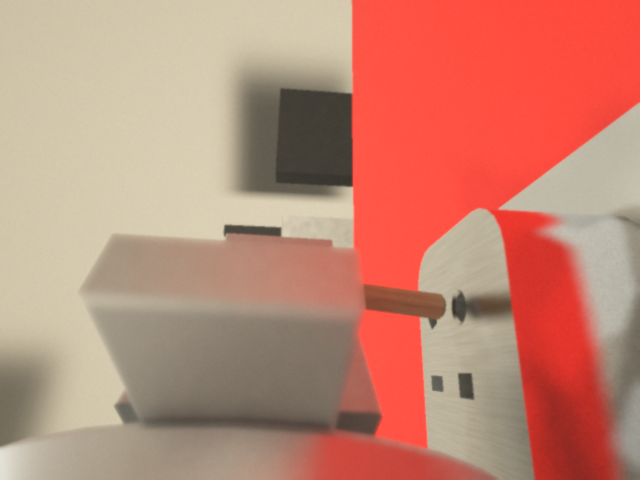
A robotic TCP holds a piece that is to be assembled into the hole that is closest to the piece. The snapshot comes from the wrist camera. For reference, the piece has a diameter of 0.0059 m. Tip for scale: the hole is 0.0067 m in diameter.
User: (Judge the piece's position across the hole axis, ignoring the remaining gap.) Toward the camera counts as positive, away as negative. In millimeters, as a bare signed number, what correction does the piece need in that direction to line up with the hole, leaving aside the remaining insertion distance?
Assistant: 1.3

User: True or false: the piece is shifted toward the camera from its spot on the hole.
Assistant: False

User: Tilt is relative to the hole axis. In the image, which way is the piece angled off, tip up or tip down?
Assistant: Tip down

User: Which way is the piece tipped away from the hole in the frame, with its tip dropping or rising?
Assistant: dropping
